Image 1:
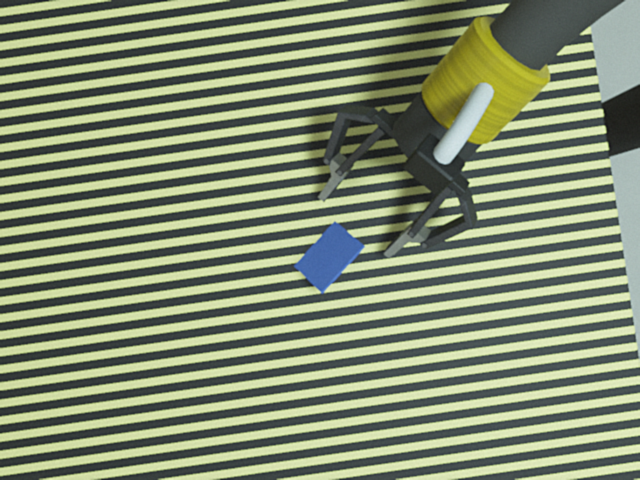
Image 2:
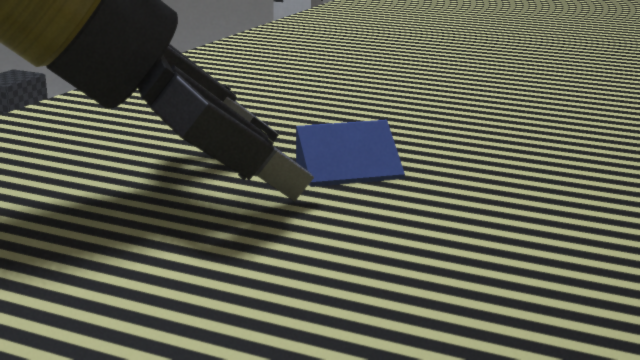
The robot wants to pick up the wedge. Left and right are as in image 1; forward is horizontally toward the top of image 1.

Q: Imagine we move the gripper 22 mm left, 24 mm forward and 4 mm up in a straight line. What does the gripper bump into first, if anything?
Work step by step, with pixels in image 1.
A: Path of the gripper's tip: [356, 223] to [333, 196]
Height above the table: 9 mm to 13 mm
Nothing is in the way.
Answer: Nothing
